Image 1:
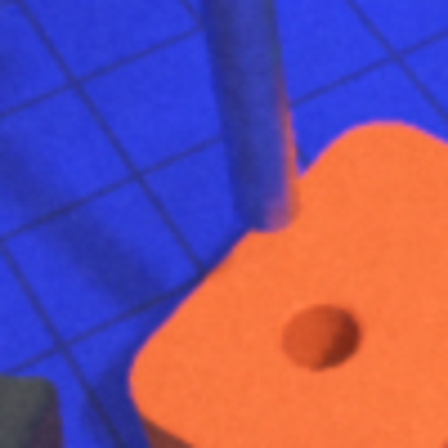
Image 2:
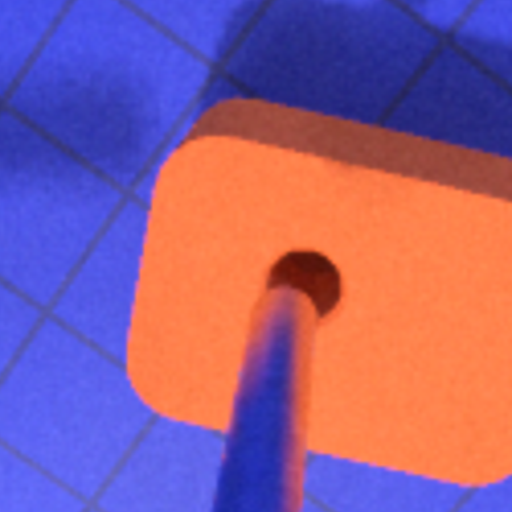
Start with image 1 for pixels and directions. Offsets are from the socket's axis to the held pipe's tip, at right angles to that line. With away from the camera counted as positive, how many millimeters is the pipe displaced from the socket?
2.8 mm
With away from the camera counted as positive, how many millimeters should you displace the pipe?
-2.8 mm
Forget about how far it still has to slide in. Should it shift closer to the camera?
Yes
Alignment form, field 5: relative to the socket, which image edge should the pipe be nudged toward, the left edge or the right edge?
Right edge
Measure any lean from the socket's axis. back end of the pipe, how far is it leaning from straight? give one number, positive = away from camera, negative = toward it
+3.2°
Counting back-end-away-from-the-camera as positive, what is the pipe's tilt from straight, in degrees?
3.2 degrees
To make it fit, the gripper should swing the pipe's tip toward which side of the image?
Right
